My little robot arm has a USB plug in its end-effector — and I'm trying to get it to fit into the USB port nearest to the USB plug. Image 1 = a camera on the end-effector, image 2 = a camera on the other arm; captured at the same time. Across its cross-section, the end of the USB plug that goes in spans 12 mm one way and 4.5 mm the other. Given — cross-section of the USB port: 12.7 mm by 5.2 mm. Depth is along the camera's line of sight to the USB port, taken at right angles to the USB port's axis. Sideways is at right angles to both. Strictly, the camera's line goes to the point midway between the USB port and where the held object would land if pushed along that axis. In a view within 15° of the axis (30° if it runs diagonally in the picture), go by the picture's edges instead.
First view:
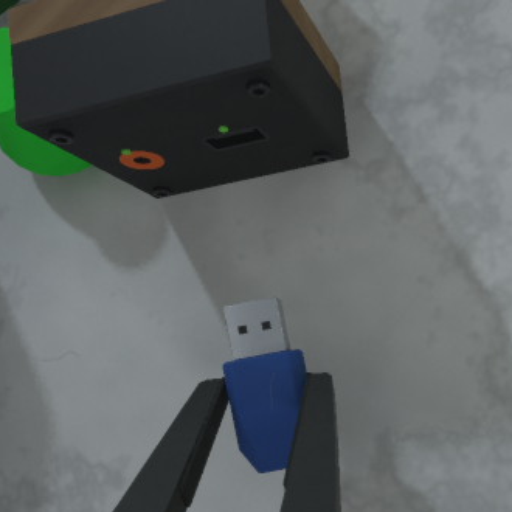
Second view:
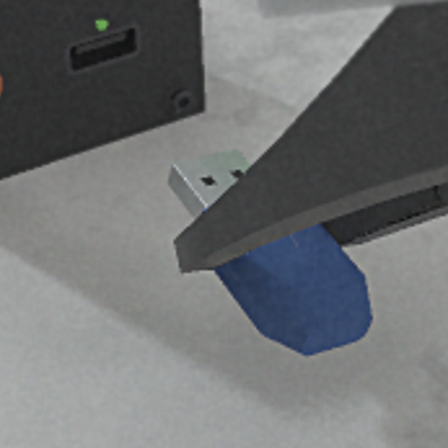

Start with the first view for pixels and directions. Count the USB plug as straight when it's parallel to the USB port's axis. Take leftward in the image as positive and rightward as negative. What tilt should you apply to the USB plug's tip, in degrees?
-5°
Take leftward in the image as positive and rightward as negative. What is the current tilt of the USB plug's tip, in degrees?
5°
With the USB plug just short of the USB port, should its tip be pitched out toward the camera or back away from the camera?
Back away from the camera
